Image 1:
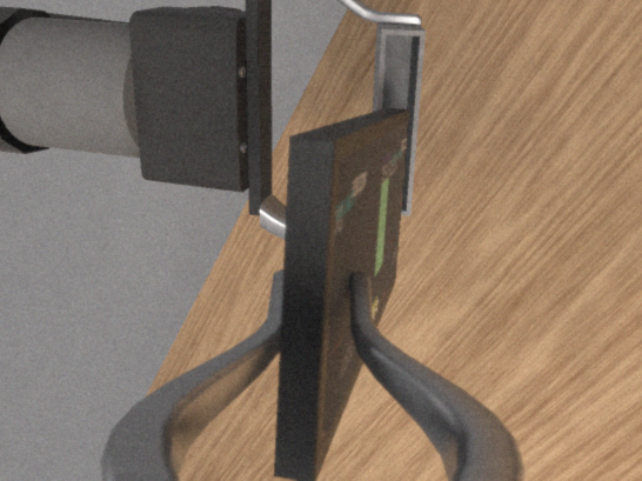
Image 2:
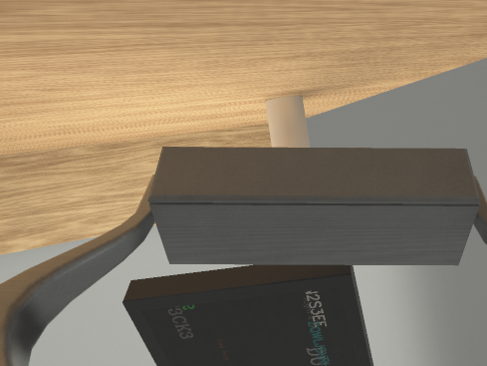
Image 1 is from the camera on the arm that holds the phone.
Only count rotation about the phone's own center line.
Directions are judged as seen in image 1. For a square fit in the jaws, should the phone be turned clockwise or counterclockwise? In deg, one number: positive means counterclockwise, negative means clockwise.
+1
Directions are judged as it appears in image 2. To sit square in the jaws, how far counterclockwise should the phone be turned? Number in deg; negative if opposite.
-1
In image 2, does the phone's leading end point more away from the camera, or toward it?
toward
